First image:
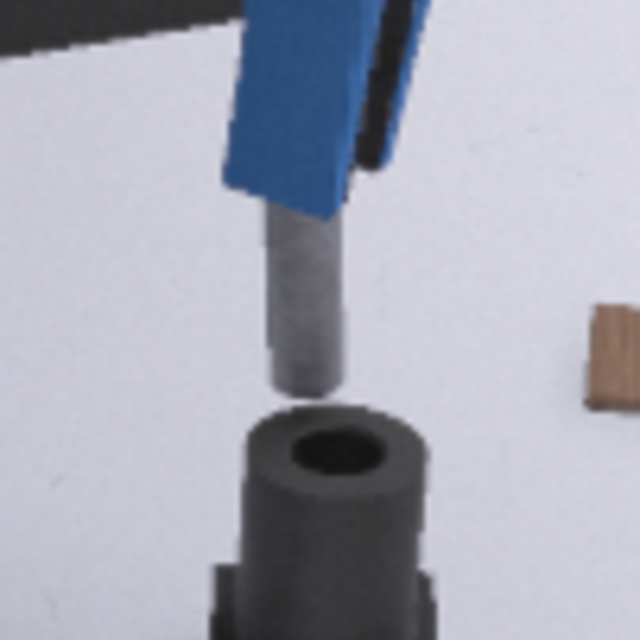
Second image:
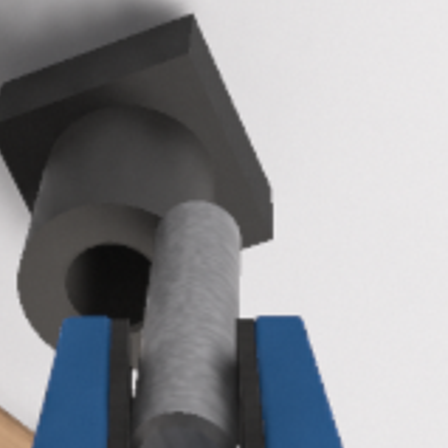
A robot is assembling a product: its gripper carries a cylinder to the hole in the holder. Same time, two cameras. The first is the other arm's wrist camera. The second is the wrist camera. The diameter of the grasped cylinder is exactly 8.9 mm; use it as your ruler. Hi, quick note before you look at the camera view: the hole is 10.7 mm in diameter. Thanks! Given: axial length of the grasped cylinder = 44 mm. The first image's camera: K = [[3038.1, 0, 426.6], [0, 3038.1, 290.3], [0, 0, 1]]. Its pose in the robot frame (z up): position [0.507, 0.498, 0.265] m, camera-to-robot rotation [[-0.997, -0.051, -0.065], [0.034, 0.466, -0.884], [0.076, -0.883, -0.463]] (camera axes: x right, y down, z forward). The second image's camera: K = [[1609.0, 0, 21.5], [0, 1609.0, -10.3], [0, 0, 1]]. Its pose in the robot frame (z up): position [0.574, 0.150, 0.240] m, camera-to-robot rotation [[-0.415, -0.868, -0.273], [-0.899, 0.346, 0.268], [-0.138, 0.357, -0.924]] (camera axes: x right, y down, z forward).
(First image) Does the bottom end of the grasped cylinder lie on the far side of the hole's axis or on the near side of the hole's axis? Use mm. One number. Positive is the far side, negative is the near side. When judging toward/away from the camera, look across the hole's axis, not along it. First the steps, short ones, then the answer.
The first image: tip at (307, 386), hole at (337, 449)
The second image: tip at (198, 236), hole at (112, 289)
Let g be the gap along the axis, d the offset away from the first image's camera, and s the offset to the right in the first image
s ≈ -4.0 mm
In the first image it looks 7.1 mm out along the axis: 0.86 g + 0.51 d = 7.1
In the second image it looks 8.0 mm across the axis (right is positive): 0.87 d + 0.49 s = 8.0
Solving: g = 1.5 mm, d = 11.4 mm
Final answer: 11.4
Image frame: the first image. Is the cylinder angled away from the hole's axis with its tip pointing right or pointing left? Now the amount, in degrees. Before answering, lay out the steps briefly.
Tip at (307, 386)
20 mm back along its center line: (303, 230)
If it were straight, that would be at (317, 233)
The difference has a component of 14.2 px left
At about 8.77 px/mm, that's 14.2 / 8.77 = 1.6 mm
Its rear end leans asin(1.6 / 20) = 5° that way, so its tip points right
Final answer: 5° right
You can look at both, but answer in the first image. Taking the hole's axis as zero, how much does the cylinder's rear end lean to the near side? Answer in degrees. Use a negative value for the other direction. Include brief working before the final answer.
If it were straight, the cylinder would be seen about 60° from end-on
It's seen about 63° from end-on
Its rear end leans 63 - 60 = 3° to the far side, so its tip points to the near side
Final answer: -3
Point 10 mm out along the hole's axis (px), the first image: (342, 372)
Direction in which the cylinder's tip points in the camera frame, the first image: [0.01, 0.90, 0.43]
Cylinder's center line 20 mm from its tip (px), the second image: (191, 326)
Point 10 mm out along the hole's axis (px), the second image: (104, 340)
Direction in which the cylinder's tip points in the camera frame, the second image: [0.14, -0.27, 0.95]
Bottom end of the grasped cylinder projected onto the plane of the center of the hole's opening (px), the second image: (198, 229)
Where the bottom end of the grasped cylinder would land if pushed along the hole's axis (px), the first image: (306, 397)
